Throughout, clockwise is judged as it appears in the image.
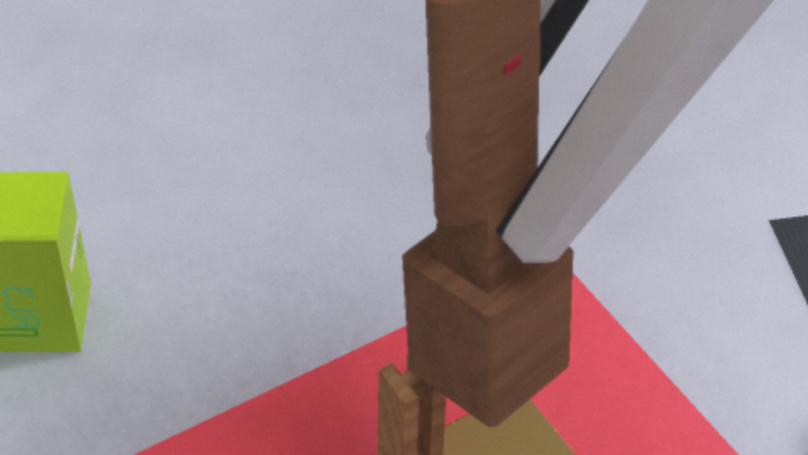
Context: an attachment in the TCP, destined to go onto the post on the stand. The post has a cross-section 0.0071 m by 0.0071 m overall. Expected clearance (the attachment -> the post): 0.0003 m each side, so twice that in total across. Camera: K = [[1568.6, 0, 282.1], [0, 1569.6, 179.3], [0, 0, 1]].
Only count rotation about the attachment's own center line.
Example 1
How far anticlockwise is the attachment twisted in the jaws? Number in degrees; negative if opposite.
13
